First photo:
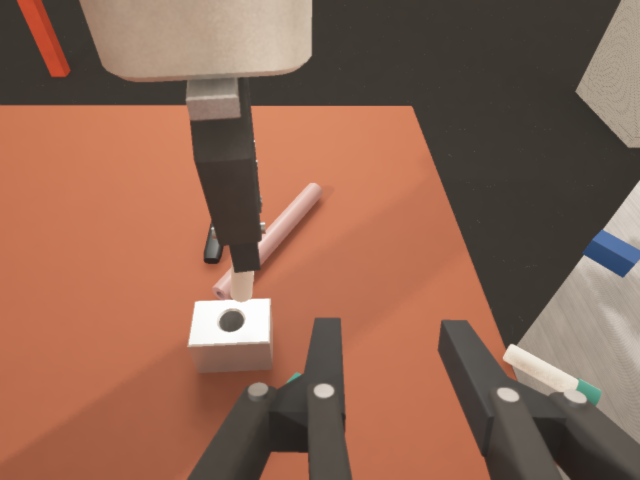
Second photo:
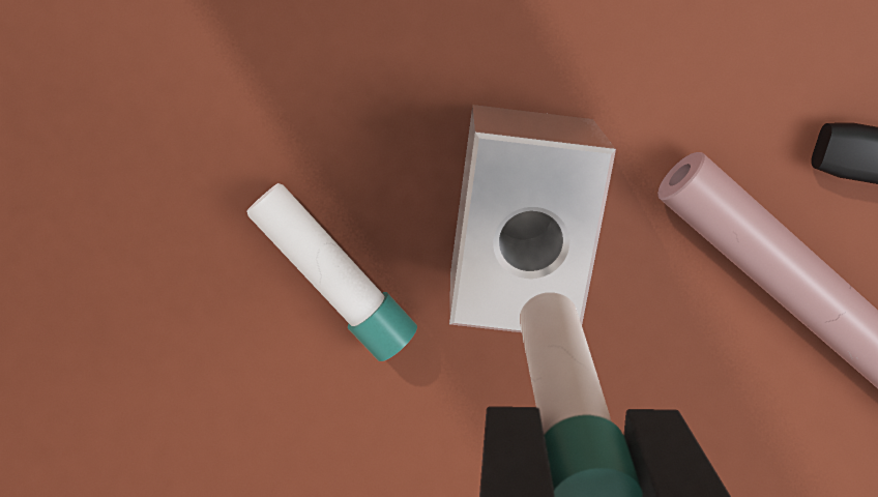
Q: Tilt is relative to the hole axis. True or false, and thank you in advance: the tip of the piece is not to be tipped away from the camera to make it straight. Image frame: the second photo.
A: False
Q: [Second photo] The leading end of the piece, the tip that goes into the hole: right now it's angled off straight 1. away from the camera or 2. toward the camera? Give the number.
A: 2
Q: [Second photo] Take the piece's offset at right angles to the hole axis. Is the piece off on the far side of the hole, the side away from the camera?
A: Yes
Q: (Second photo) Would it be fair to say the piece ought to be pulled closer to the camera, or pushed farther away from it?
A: pulled
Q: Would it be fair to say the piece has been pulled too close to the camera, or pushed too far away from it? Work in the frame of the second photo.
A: pushed
